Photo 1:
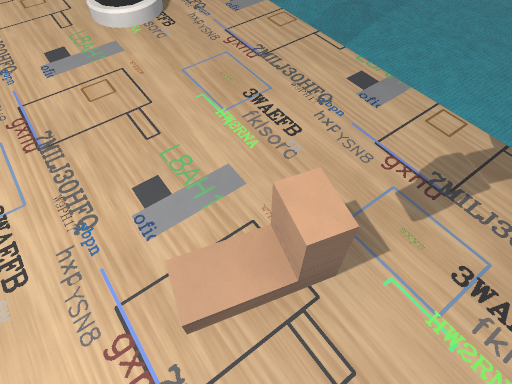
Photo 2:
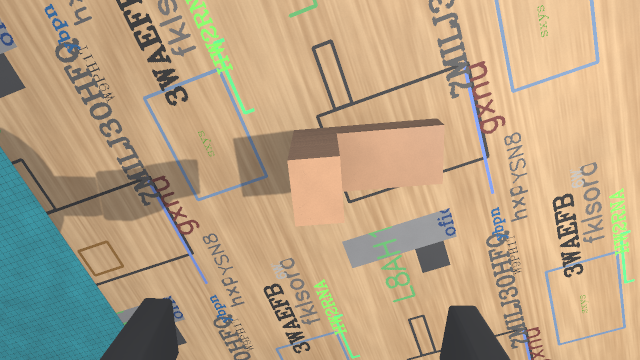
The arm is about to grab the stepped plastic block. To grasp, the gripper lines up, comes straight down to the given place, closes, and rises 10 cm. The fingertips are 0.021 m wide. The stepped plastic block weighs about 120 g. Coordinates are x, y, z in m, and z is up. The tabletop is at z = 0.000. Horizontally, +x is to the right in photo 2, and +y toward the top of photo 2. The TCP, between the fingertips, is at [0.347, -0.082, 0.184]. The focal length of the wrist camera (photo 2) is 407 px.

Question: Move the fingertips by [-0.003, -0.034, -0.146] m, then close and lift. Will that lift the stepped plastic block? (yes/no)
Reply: yes

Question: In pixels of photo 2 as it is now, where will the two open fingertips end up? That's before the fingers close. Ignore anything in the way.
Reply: [251, 209] and [370, 212]
